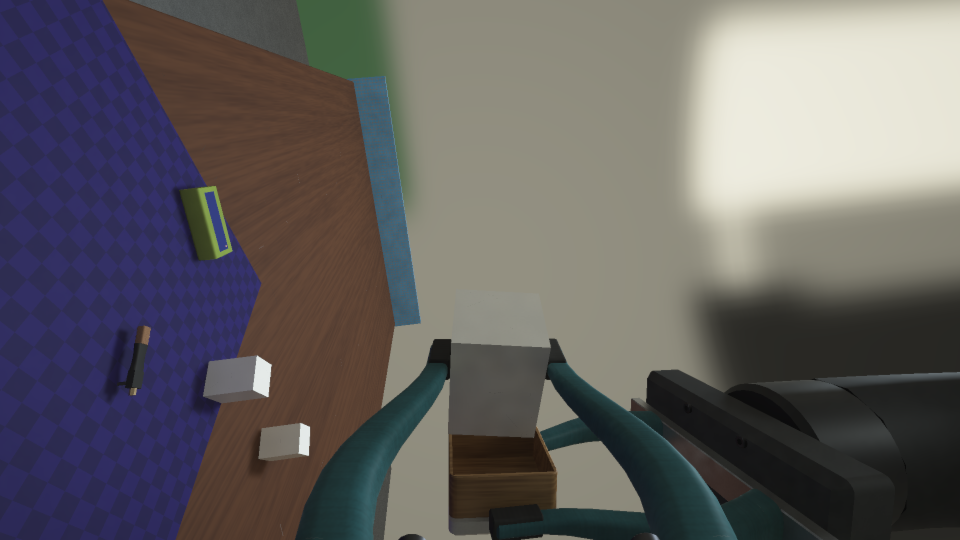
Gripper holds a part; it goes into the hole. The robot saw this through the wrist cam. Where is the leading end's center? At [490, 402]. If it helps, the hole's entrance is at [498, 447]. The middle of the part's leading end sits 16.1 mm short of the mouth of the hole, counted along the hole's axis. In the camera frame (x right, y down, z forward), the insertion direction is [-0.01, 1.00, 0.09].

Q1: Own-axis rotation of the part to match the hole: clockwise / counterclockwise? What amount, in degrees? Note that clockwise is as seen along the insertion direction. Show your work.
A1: Across its leading end, its midline runs from [450, 400] to [529, 404]
Matched to the hole, that would run from [450, 402] to [529, 402]
So it's rolled about 4° clockwise
So: counterclockwise, 4 degrees

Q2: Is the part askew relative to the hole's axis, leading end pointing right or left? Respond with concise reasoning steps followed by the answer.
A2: Leading end at [490, 402]
30 mm back along its center line: [495, 348]
If it were straight, that would be at [491, 334]
The difference has a component of 5.0 px right
At about 2.45 px/mm, that's 5.0 / 2.45 = 2.0 mm
Its back end leans asin(2.0 / 30) = 4° that way, so its leading end points left
So: left

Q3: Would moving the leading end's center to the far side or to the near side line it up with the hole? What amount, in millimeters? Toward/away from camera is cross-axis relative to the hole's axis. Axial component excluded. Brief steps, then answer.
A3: Leading end at [490, 402], hole at [498, 447]
Gap along the axis ≈ 16.1 mm
Pushed straight in, it lands at [489, 438]
Its miss has a component of 8.0 px to the far side
Scale that way ≈ 1.17 px/mm
Offset = 8.0 / 1.17 = 6.8 mm
So: near side, 6.8 mm

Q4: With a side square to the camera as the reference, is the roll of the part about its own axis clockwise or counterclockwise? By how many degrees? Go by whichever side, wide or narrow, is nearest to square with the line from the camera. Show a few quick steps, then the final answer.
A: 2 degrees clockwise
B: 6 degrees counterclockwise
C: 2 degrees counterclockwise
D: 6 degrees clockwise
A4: Across its leading end, its midline runs from [450, 400] to [529, 404]
Square to the camera, that would run from [450, 397] to [529, 407]
So it's rolled about 6° counterclockwise
So: B

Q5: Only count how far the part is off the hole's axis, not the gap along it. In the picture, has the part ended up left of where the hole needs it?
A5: Yes

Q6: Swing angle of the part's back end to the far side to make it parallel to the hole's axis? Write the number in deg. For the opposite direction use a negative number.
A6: 24

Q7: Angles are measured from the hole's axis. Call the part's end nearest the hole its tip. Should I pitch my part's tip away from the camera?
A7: No.

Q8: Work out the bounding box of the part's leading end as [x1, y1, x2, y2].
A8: [447, 372, 533, 437]

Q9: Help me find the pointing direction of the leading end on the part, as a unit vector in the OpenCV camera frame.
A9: [-0.06, 0.87, 0.49]

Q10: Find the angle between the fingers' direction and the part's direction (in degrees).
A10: 75 degrees
